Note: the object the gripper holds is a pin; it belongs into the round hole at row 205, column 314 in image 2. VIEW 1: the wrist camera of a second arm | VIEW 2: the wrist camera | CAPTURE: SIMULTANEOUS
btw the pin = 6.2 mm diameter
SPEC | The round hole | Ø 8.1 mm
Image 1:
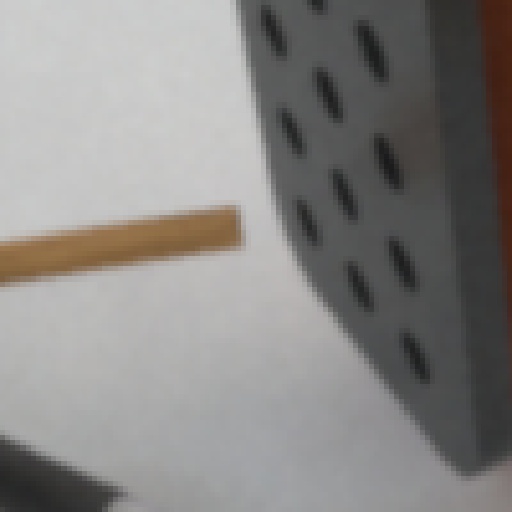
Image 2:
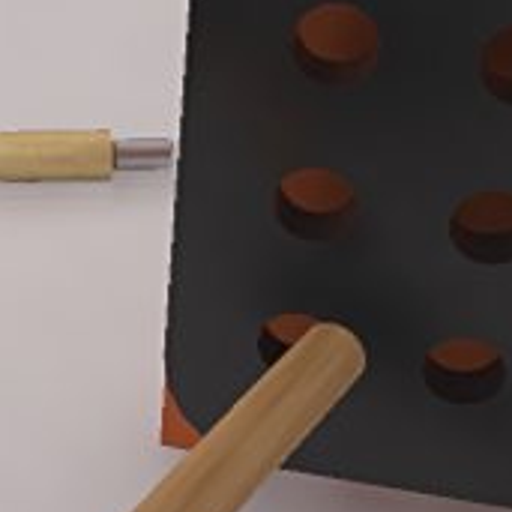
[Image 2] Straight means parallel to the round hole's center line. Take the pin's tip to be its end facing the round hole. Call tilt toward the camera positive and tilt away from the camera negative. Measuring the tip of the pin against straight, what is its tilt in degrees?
+2°

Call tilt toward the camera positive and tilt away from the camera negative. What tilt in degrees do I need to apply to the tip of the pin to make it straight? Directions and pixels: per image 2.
-2°

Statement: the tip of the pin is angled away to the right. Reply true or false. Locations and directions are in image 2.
true

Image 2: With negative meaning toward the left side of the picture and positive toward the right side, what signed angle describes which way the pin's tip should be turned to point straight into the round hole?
-22°

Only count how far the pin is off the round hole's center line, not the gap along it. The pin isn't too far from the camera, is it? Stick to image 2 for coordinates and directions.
Yes, it is.

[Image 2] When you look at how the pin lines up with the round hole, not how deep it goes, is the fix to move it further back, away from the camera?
No

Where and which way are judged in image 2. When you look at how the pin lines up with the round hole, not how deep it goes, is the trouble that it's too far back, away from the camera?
Yes

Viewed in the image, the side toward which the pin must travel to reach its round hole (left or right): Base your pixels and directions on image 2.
Left

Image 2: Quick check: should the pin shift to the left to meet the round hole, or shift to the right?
It should shift to the left.

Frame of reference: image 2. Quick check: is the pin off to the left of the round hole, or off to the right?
It's off to the right.
